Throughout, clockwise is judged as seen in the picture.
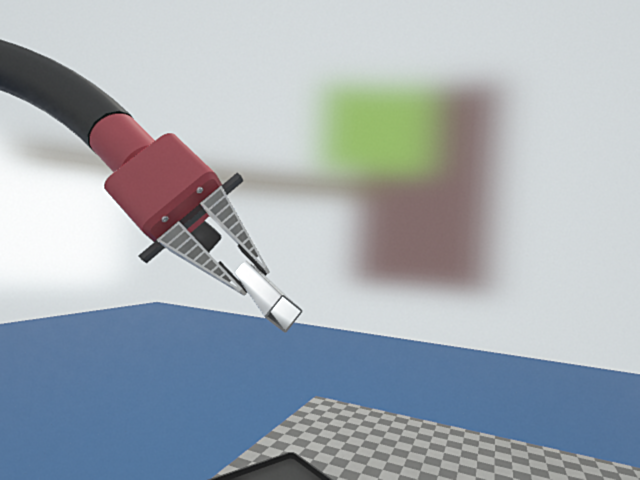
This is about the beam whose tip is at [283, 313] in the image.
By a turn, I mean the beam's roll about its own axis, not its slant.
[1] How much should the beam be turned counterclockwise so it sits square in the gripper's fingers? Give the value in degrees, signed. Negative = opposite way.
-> -9
